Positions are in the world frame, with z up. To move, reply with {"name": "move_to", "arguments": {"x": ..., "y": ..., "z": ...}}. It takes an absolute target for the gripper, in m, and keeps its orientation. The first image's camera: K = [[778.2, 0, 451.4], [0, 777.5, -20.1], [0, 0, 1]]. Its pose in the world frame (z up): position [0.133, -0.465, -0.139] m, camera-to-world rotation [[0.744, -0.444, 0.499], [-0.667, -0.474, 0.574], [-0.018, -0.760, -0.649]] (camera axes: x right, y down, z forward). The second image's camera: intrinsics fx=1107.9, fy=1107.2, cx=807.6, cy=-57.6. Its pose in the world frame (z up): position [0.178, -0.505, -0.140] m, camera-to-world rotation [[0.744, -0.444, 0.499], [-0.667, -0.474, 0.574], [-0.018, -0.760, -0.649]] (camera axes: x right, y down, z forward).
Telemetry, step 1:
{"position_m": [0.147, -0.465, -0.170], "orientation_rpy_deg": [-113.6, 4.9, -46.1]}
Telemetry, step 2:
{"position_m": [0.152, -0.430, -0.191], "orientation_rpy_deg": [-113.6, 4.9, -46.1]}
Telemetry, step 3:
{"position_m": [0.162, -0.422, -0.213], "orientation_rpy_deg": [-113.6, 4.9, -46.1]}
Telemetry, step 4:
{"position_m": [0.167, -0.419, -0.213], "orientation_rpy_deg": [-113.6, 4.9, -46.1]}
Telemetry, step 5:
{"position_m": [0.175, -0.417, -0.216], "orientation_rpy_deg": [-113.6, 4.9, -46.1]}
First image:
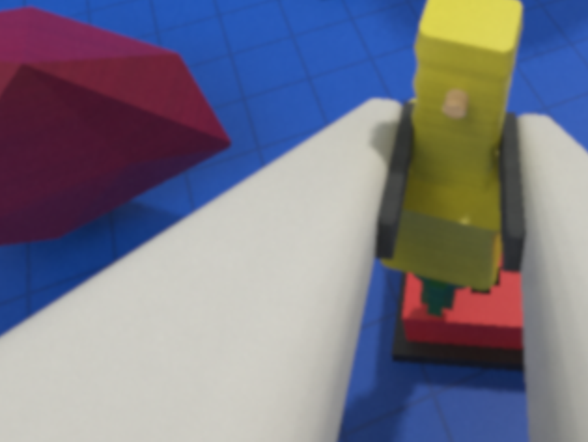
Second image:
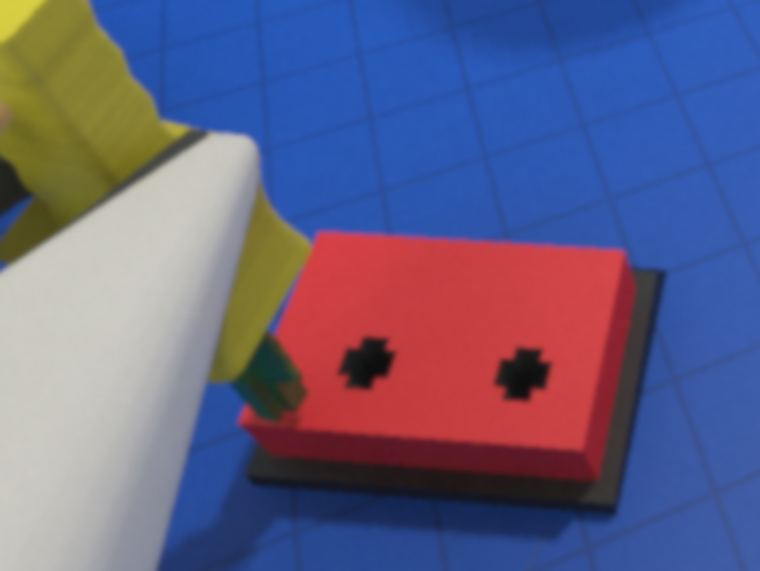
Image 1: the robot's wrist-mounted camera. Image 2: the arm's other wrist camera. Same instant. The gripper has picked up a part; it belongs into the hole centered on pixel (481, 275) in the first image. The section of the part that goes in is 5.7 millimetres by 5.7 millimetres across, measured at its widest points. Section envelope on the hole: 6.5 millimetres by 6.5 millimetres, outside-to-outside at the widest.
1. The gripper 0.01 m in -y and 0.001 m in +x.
{"name": "move_to", "arguments": {"x": 0.176, "y": -0.427, "z": -0.216}}

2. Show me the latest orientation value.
[-113.6, 4.9, -46.1]

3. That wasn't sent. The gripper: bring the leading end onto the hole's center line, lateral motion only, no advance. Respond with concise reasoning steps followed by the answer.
Now at [0.175, -0.417, -0.216]
Move by [0.009, -0.001, 0.001]
x: 0.175 + 0.009 = 0.184
y: -0.417 - 0.001 = -0.418
z: -0.216 + 0.001 = -0.215
Final answer: {"name": "move_to", "arguments": {"x": 0.184, "y": -0.418, "z": -0.215}}
